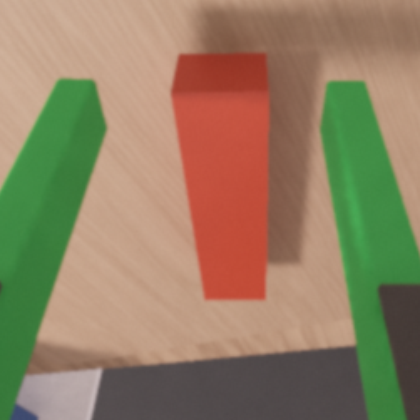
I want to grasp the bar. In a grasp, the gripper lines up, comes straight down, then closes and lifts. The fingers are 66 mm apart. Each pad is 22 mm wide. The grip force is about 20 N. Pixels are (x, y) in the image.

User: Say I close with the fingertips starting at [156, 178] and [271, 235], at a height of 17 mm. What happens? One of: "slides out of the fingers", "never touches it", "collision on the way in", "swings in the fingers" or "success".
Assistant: collision on the way in
